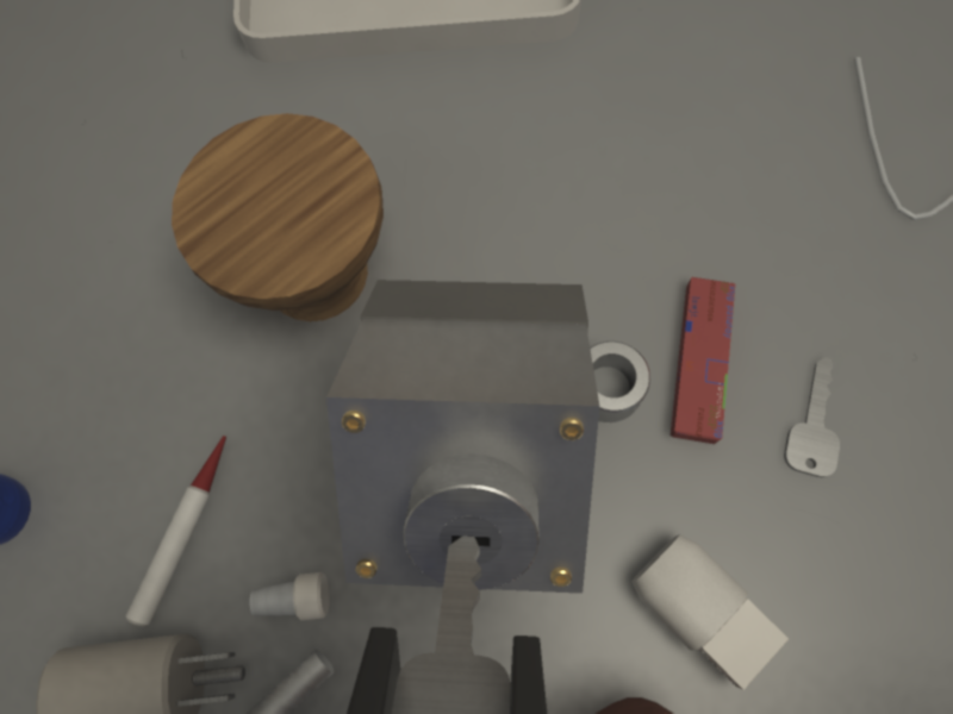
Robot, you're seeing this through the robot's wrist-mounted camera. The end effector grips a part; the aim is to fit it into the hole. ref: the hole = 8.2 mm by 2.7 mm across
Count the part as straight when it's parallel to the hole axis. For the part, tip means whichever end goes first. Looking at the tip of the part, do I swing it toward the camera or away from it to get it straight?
Away
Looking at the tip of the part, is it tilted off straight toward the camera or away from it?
Toward
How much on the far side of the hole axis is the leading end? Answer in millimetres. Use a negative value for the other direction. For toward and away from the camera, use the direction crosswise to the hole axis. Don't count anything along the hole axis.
-6.0
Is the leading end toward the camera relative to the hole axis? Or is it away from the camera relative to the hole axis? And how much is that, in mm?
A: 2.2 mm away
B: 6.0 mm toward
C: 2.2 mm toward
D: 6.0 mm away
B
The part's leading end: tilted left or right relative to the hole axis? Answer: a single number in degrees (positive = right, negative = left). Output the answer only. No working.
0
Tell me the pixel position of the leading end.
(468, 539)
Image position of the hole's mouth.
(470, 540)
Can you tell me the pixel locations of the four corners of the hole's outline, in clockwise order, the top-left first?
(451, 535), (490, 536), (490, 546), (451, 545)
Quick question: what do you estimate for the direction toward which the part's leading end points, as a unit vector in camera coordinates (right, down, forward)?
[0.06, -0.50, 0.86]
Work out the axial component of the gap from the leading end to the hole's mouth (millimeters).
6.5
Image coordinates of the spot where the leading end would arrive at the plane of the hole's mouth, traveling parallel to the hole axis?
(470, 518)
